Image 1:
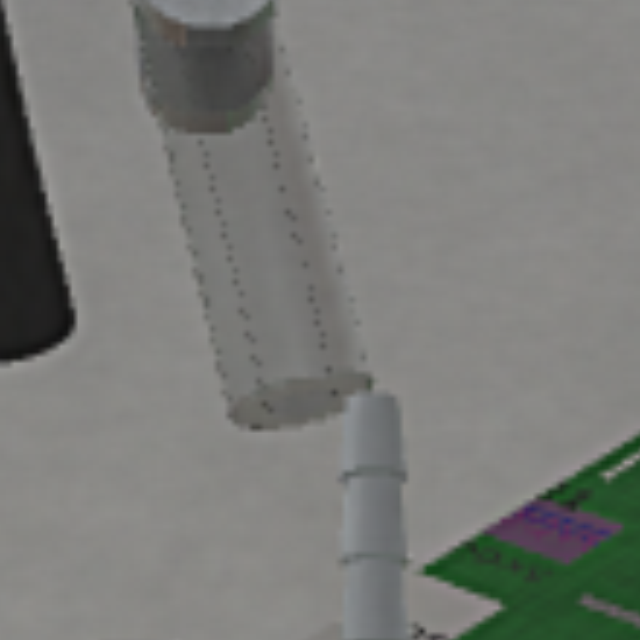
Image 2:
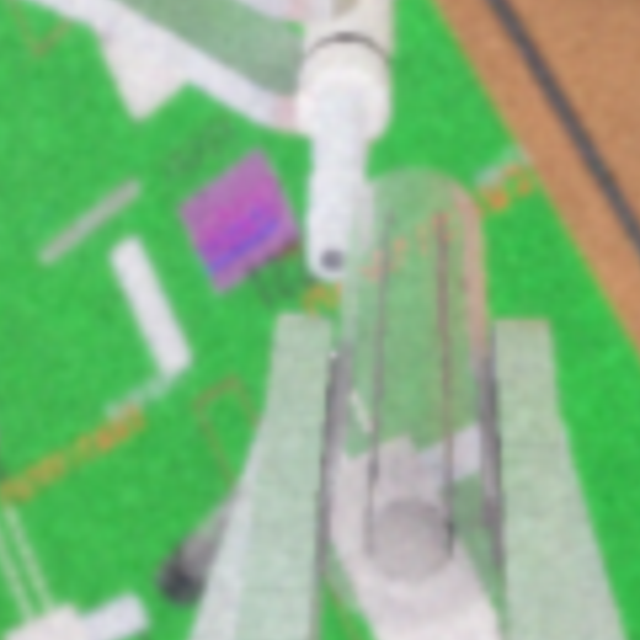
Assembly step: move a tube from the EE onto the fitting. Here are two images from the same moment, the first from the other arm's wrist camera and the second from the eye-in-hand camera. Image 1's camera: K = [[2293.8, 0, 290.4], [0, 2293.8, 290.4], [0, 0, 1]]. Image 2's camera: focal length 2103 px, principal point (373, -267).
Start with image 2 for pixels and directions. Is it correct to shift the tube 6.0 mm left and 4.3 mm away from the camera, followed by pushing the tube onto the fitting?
No. Tilt the tube's tail end 13 degrees away from the camera, pivoting on its leading end. Then make that move, and push it straight on.
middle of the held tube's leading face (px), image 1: (302, 403)
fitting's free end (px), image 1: (372, 401)
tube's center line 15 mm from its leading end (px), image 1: (252, 201)
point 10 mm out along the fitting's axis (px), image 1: (370, 256)
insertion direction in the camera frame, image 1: [0.00, 0.92, -0.38]
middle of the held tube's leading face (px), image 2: (414, 230)
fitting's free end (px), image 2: (332, 260)
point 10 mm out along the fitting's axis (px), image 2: (327, 342)
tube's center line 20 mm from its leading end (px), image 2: (412, 340)
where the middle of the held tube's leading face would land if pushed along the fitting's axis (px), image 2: (414, 215)
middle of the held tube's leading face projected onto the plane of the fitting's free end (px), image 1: (302, 431)

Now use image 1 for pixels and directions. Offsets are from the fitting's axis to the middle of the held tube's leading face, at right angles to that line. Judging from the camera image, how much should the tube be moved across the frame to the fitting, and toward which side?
4.5 mm toward the right

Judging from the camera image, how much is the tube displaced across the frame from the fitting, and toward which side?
4.5 mm toward the left
